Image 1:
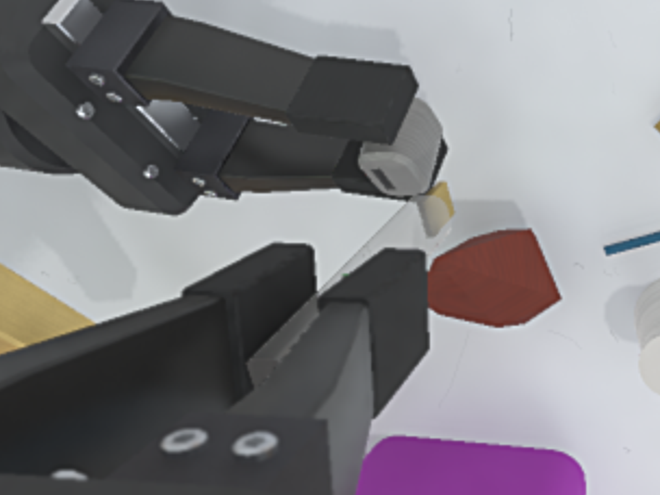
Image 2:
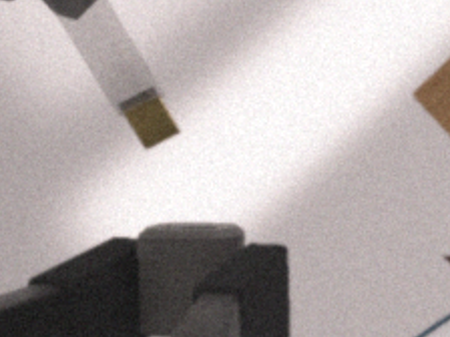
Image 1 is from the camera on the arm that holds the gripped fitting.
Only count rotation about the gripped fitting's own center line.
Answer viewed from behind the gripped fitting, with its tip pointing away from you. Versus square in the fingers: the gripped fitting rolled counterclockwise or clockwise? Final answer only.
counterclockwise
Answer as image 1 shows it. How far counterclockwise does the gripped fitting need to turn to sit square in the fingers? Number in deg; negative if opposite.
-9
